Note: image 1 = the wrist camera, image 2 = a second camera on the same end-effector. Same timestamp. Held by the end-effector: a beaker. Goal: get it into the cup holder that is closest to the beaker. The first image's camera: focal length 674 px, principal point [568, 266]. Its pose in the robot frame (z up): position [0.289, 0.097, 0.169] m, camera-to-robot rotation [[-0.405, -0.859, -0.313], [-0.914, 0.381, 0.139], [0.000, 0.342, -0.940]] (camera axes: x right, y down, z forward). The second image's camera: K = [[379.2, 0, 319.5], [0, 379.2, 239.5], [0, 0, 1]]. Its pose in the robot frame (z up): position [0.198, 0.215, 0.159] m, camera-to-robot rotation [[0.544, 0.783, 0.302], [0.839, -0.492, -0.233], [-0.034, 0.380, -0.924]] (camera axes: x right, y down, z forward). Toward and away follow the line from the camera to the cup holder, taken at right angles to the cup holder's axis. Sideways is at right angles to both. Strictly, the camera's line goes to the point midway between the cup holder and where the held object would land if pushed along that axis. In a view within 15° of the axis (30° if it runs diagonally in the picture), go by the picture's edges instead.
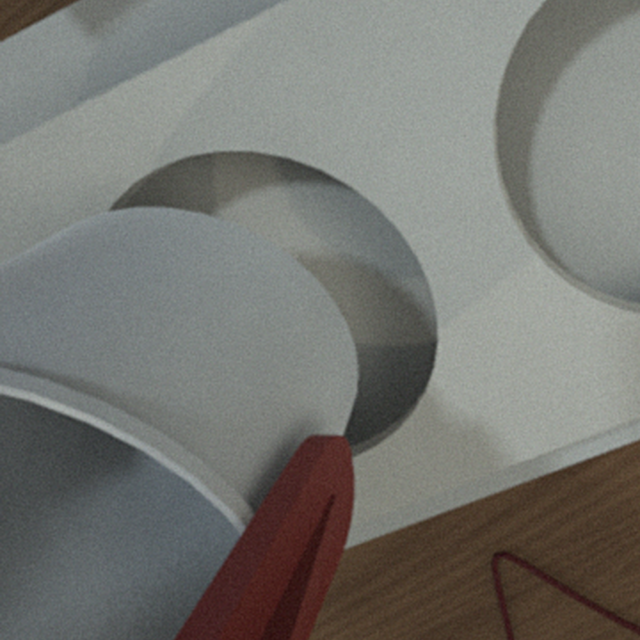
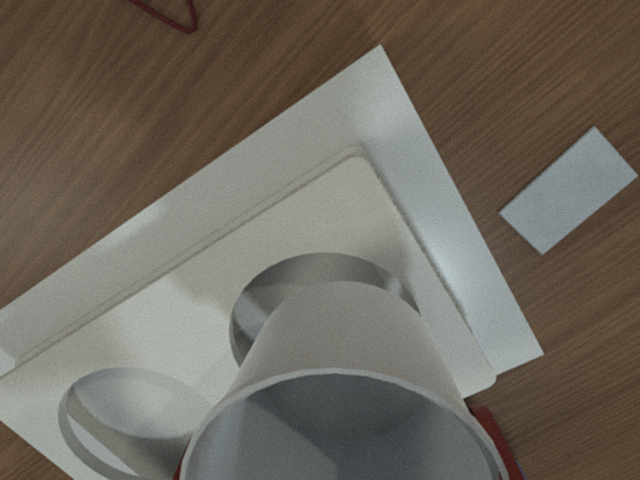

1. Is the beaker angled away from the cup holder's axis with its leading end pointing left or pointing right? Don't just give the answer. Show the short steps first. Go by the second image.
Leading end at [345, 365]
30 mm back along its center line: [342, 444]
If it were straight, that would be at [348, 456]
The difference has a component of 6.3 px left
At about 4.45 px/mm, that's 6.3 / 4.45 = 1.4 mm
Its tail end leans asin(1.4 / 30) = 3° that way, so its leading end points right
So: Right

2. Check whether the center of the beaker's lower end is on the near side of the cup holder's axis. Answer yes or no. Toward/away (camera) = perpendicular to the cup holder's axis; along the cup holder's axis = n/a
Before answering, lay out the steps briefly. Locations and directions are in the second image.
The second image: leading end at [345, 365], cup holder at [325, 340]
The first image: leading end at [193, 358], cup holder at [263, 324]
Let g be the gap along the axis, d the offset away from the second image's camera, and s the offset to the right in the second image
s ≈ 6.2 mm
In the second image it looks 7.0 mm out along the axis: 0.61 g + 0.8 d - 0.03 s = 7.0
In the first image it looks 11.3 mm out along the axis: 0.56 g - 0.64 d + 0.52 s = 11.3
Solving: g = 13.2 mm, d = -1.1 mm
So: Yes

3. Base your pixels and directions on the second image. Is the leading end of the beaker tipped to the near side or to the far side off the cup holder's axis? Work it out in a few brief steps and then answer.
If it were straight, the beaker would be seen about 41° from end-on
It's seen about 34° from end-on
Its tail end leans 41 - 34 = 7° to the near side, so its leading end points to the far side
So: Far side
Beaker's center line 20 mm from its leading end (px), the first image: [127, 439]
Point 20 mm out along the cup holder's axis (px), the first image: [210, 377]
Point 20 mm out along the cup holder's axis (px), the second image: [324, 384]
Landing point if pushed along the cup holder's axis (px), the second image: [344, 338]
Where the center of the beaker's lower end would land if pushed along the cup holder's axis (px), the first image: [230, 325]

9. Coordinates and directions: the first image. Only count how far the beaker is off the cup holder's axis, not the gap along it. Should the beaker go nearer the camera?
Yes

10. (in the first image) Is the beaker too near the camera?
No
